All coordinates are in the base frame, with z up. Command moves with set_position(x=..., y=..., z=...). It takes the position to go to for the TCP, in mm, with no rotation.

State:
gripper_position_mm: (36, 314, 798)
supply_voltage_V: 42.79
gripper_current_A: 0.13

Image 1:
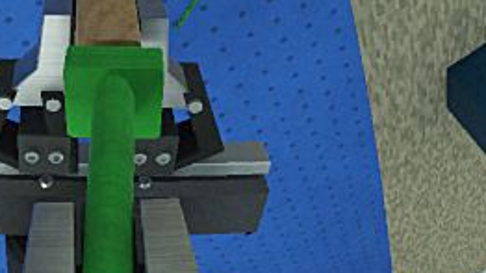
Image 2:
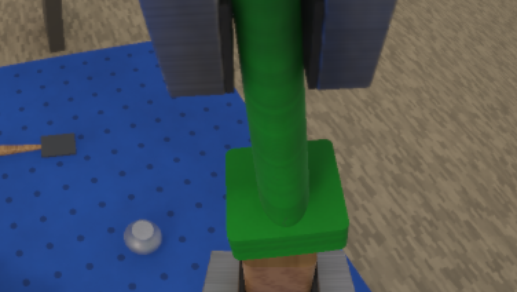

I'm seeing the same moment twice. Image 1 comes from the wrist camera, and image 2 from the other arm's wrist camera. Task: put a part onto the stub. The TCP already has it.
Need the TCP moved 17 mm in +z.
set_position(x=36, y=314, z=815)
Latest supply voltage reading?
42.79 V
